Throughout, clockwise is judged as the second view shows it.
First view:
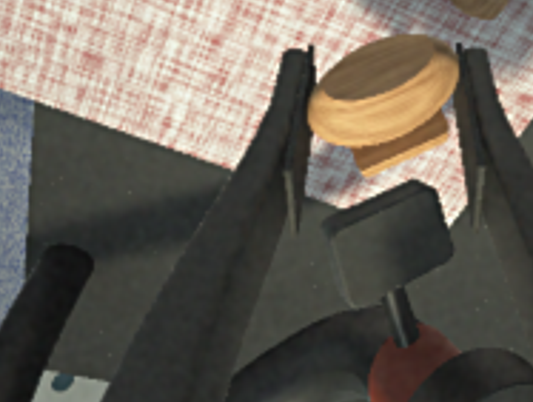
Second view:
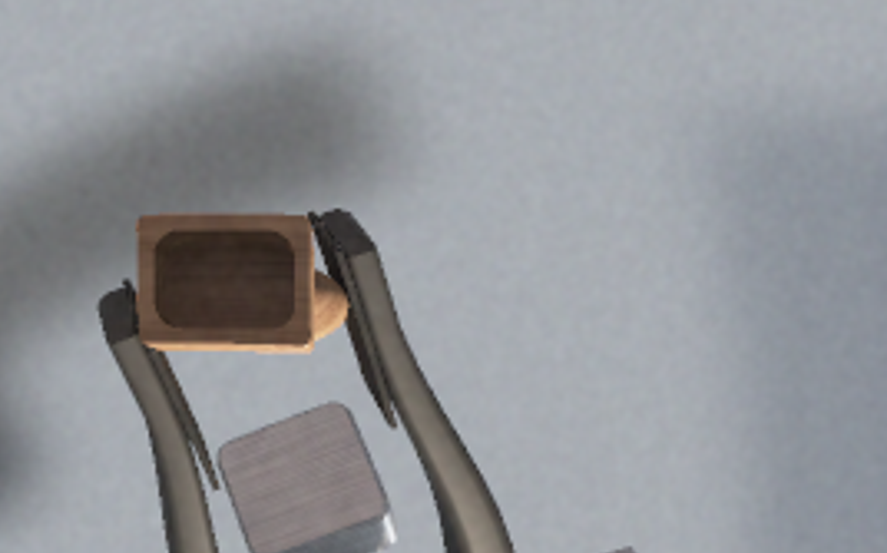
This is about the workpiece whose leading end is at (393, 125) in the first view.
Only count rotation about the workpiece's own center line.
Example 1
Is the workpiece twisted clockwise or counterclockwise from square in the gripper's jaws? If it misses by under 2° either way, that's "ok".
clockwise
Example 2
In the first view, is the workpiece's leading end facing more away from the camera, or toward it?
away
